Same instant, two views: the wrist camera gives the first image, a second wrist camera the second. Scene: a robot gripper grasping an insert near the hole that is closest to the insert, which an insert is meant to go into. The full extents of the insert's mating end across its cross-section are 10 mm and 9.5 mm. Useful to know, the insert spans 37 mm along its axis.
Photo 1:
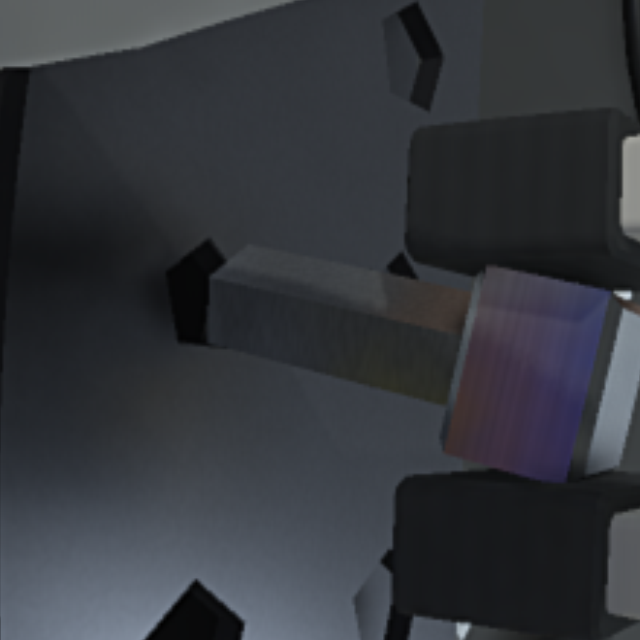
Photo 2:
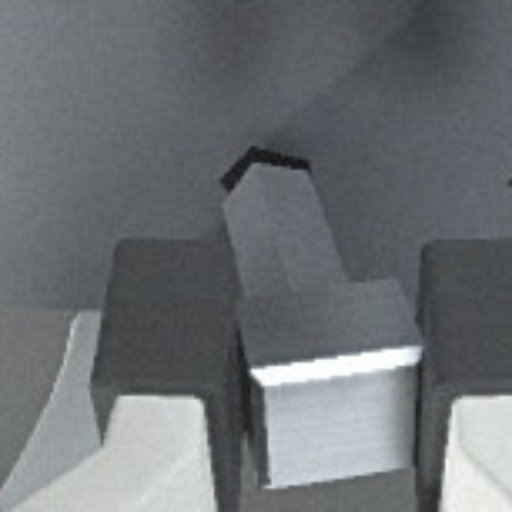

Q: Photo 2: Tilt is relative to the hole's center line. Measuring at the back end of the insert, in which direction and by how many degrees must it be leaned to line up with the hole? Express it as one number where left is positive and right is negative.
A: +11°
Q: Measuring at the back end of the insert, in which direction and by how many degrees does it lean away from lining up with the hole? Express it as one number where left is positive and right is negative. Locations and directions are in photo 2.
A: -11°
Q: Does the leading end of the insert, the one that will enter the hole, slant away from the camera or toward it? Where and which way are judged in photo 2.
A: away
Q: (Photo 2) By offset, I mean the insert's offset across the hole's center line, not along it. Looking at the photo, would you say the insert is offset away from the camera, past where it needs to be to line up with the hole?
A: No
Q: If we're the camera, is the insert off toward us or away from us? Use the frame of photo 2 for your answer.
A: toward us
